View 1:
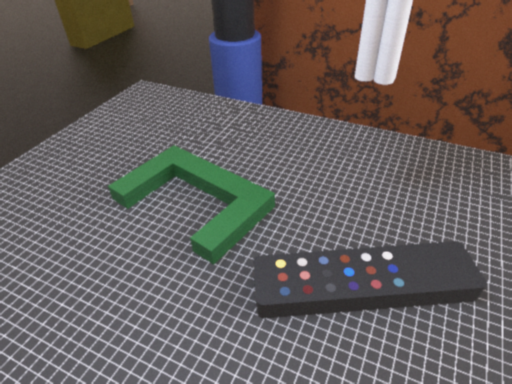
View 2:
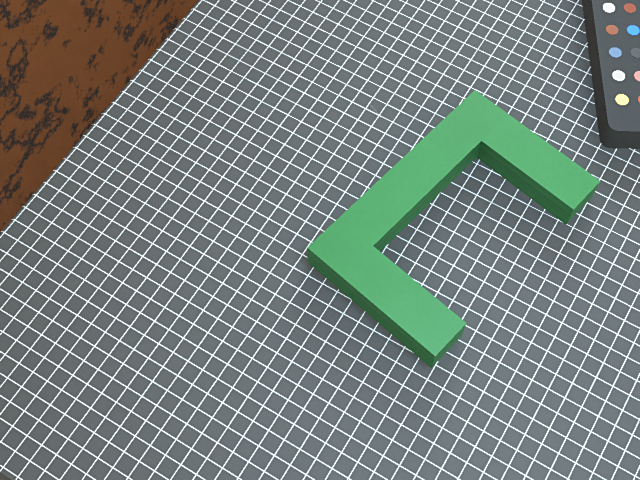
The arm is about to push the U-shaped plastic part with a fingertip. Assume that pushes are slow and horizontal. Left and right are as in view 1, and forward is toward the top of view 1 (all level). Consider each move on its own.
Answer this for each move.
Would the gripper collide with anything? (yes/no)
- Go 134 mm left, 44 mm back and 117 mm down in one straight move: yes
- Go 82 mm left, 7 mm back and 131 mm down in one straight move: yes
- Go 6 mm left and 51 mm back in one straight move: no
